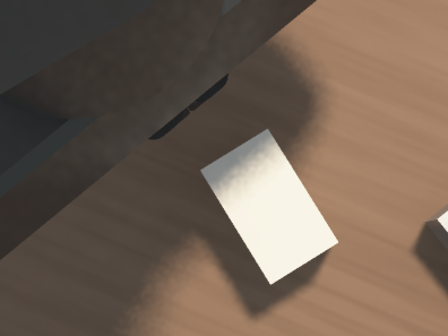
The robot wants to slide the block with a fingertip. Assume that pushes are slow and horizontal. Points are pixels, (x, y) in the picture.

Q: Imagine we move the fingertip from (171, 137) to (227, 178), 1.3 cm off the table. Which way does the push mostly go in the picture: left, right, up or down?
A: right

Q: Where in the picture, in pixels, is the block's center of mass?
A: (271, 209)

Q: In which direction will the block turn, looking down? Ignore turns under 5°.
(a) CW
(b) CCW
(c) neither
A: c
